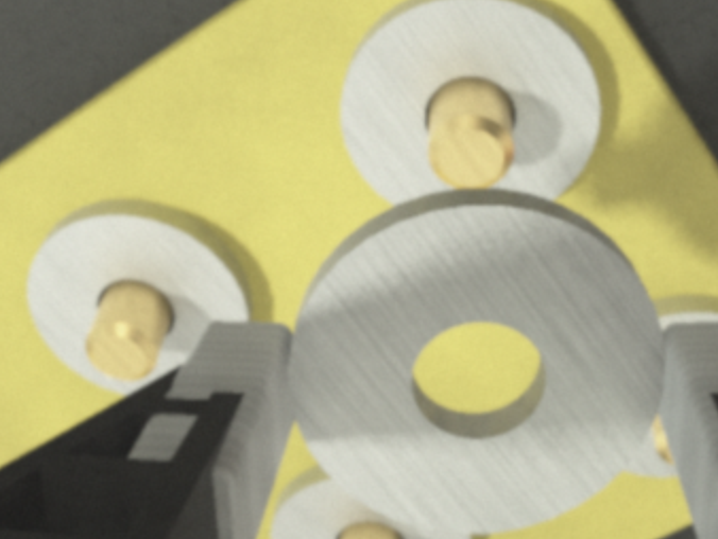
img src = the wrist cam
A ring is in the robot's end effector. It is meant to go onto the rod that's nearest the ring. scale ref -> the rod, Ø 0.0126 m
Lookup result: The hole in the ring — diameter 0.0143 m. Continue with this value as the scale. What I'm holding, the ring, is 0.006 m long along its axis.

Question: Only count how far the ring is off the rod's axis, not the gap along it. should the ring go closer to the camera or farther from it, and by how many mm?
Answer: farther from the camera, 1.6 mm

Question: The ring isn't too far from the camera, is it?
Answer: No, it isn't.

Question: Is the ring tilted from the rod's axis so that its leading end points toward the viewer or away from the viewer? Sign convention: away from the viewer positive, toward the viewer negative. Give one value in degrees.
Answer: 11

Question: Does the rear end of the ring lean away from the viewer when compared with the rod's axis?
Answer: no

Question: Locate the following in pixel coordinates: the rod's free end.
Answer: [471, 158]

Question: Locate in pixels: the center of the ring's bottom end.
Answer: [475, 357]

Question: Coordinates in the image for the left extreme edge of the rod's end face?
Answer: [438, 159]

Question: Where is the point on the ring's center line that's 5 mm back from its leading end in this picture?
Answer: [478, 379]

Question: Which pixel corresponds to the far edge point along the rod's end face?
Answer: [471, 186]

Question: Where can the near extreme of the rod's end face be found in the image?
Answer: [470, 129]

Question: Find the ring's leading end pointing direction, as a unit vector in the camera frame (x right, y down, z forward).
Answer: [-0.06, -0.24, 0.97]

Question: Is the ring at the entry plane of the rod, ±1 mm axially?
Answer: no

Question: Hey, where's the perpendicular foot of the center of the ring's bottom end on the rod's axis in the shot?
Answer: [475, 368]
